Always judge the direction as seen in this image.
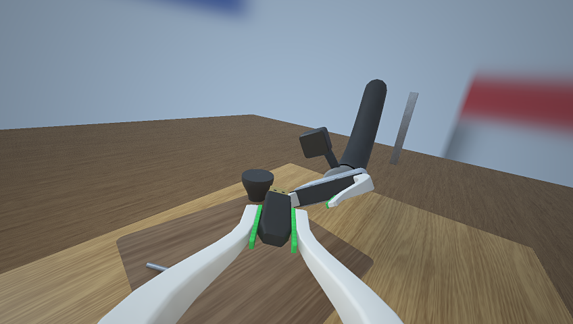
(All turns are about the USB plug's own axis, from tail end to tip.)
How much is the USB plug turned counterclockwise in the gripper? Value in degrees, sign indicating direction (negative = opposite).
-9

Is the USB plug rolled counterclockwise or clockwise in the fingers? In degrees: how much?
clockwise, 9°
